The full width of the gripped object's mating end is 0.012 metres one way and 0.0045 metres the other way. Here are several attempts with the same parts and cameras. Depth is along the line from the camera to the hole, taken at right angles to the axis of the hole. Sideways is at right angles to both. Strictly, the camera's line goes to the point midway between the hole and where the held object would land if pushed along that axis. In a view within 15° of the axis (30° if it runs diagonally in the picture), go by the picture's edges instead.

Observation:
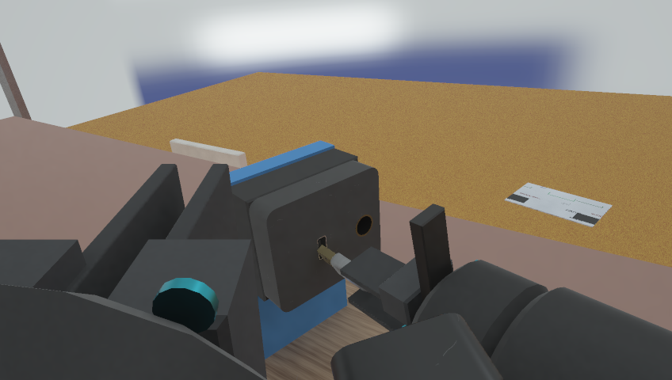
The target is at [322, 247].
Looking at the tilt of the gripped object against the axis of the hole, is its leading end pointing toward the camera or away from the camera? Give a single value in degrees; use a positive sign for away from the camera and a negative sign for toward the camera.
-3.9
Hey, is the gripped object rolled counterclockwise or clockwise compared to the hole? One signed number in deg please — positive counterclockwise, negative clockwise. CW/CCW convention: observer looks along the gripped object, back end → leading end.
28.1
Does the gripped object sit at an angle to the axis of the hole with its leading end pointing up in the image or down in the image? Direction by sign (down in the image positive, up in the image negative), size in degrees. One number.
-1.2
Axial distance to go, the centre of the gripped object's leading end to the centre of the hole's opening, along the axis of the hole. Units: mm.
0.6 mm

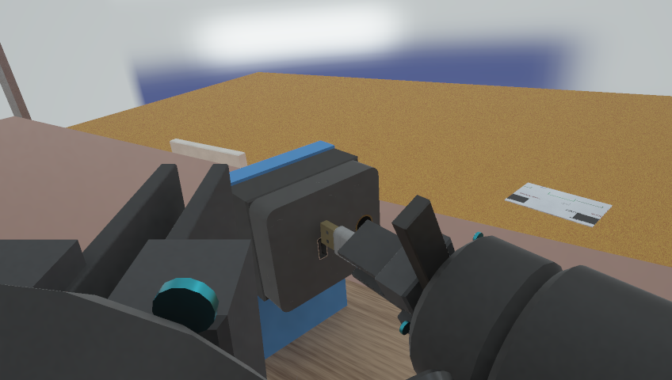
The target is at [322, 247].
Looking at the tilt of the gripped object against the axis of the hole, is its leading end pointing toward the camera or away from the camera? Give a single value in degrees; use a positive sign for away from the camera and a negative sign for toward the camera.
0.0
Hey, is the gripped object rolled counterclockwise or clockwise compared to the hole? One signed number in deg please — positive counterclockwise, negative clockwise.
-1.9
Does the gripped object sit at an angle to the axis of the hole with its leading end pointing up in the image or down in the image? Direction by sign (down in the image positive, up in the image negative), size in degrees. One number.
0.0
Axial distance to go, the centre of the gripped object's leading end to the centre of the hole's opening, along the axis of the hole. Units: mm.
2.8 mm

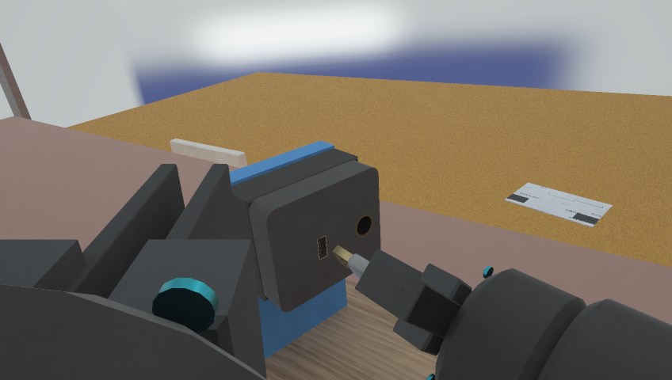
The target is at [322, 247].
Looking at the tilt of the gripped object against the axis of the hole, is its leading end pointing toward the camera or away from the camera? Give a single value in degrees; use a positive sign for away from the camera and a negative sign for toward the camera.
-5.2
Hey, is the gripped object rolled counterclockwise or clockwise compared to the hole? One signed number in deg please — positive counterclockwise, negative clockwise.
26.6
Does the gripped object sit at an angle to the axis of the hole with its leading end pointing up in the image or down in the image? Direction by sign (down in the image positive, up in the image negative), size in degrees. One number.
-1.1
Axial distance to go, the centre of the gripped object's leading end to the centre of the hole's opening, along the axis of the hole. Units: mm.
11.5 mm

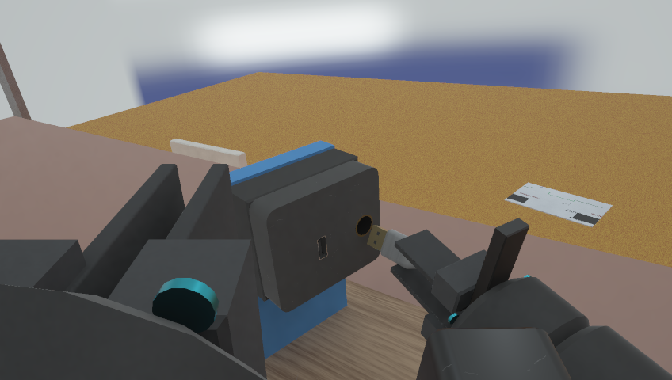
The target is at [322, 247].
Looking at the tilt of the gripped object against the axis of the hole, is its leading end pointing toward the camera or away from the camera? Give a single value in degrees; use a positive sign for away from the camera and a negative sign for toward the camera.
0.7
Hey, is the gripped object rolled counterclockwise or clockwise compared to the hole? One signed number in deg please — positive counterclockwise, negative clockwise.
-28.9
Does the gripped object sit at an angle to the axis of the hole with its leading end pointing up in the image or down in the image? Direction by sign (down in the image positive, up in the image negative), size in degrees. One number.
0.5
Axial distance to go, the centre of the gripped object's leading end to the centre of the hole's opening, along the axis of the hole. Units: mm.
4.3 mm

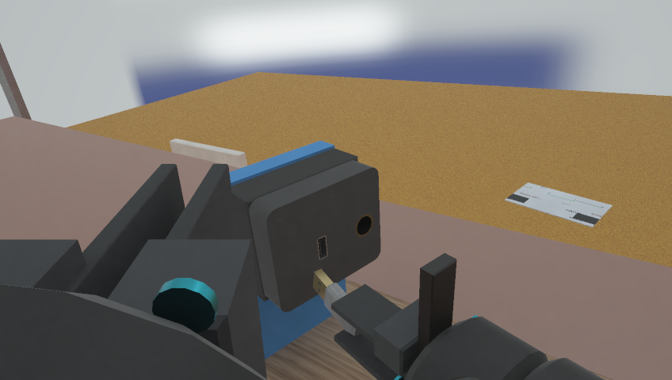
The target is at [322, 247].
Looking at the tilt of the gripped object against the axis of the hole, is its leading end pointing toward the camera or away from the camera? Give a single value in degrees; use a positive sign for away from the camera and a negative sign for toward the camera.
-8.6
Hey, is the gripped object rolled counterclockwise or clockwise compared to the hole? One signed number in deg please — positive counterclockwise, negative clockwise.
-1.0
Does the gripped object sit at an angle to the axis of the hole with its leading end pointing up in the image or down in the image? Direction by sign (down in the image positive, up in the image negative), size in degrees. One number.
-12.2
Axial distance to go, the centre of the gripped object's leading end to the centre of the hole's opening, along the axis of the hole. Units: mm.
7.7 mm

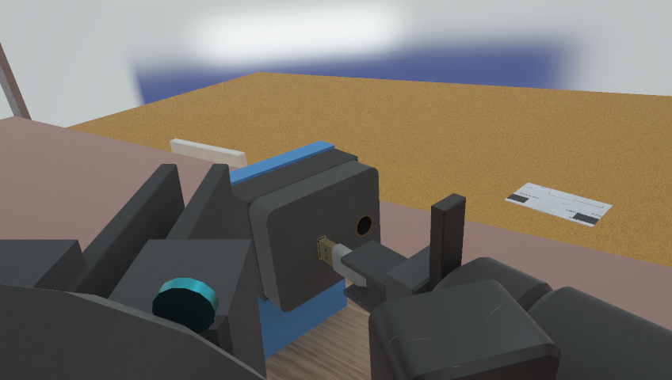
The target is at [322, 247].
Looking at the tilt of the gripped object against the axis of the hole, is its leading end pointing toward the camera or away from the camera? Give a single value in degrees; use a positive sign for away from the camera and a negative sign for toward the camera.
0.0
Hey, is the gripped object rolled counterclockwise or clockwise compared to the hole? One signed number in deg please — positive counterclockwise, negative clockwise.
0.0
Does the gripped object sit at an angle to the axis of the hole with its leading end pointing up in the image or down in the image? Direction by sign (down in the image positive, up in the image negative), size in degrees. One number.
0.0
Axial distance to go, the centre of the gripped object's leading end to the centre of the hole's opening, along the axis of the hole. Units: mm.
0.2 mm
